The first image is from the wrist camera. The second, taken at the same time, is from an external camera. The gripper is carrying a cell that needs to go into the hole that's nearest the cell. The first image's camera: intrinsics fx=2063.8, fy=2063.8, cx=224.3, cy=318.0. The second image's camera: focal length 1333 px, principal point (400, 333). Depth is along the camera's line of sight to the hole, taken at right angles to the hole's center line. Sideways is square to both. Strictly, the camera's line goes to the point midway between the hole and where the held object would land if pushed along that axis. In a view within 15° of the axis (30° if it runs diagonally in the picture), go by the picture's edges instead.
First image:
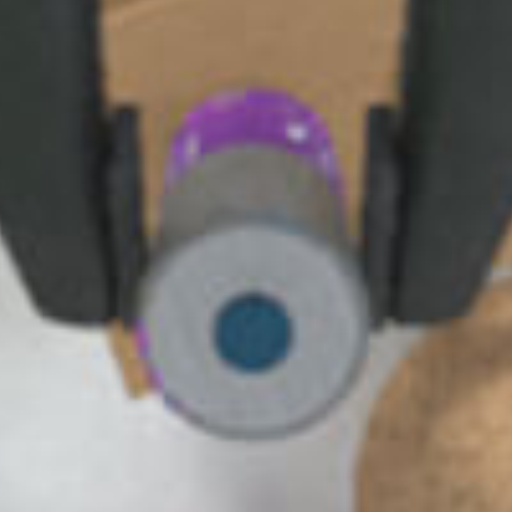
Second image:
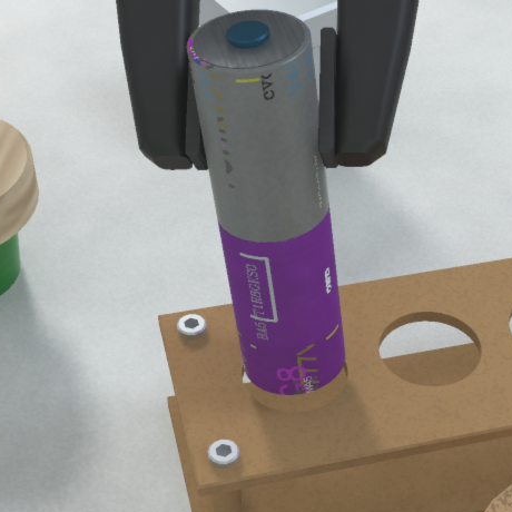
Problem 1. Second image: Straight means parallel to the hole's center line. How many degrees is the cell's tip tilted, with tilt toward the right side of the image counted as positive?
6°
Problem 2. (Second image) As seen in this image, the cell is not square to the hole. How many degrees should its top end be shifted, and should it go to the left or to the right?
6 degrees, to the right
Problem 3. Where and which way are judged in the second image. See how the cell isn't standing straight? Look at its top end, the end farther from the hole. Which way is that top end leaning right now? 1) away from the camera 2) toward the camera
1
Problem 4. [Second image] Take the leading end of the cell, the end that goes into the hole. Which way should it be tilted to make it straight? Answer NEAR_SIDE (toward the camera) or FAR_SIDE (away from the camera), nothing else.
FAR_SIDE
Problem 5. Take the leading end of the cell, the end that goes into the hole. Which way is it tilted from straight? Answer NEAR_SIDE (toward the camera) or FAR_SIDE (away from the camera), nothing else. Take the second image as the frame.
NEAR_SIDE
